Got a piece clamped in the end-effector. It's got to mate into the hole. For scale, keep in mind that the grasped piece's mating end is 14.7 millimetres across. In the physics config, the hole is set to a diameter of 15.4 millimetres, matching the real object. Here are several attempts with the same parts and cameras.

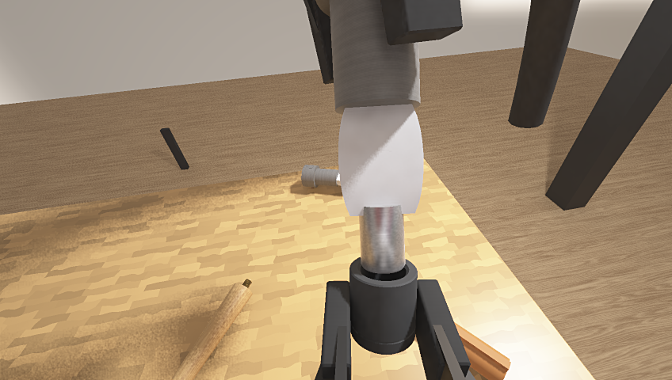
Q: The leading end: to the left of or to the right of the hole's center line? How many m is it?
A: 0.0000 m
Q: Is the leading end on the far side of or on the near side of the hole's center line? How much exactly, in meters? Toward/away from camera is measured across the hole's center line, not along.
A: 0.0000 m

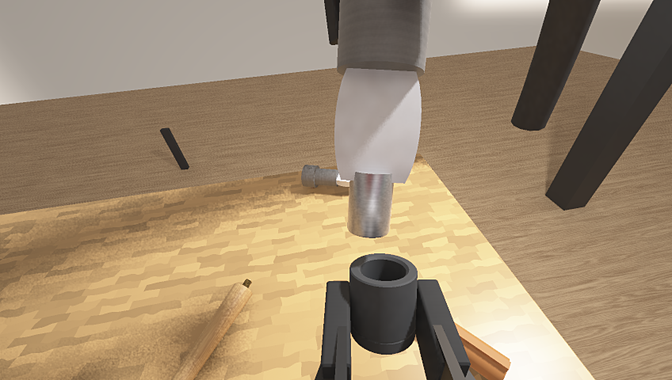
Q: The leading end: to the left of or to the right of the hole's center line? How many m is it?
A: 0.0052 m left
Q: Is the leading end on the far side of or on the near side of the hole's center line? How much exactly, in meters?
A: 0.0043 m to the far side

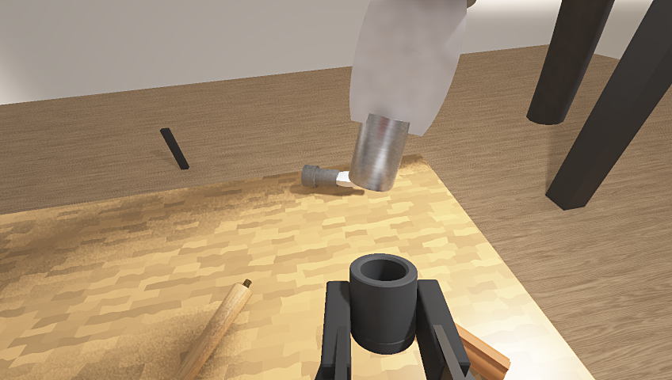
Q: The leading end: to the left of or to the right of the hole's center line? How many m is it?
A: 0.0044 m left

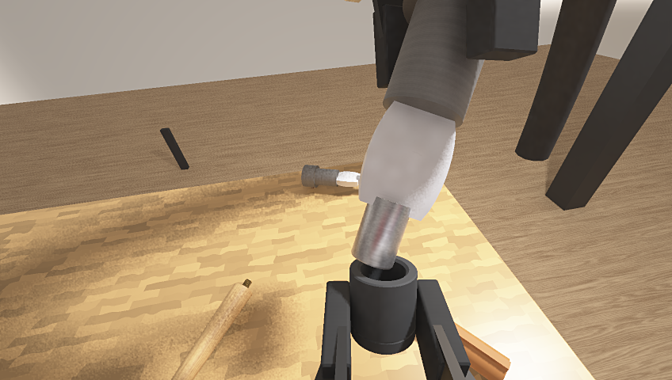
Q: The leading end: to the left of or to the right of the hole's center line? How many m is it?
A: 0.0040 m left

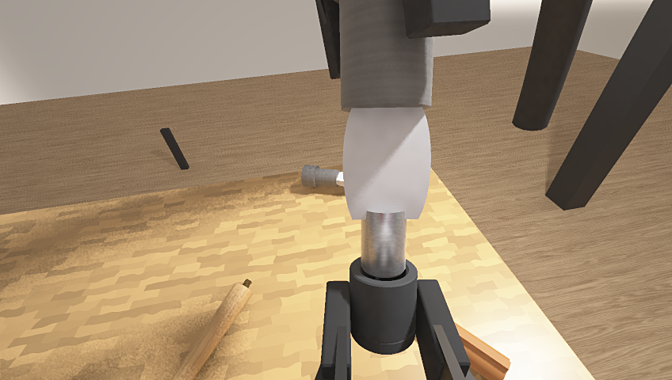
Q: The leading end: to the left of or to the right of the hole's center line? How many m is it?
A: 0.0000 m
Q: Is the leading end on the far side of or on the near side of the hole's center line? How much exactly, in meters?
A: 0.0000 m

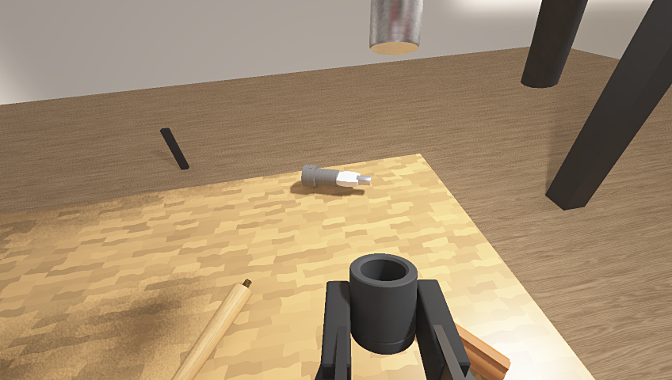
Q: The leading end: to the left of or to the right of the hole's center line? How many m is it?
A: 0.0024 m right
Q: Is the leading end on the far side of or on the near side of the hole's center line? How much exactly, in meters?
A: 0.0018 m to the far side
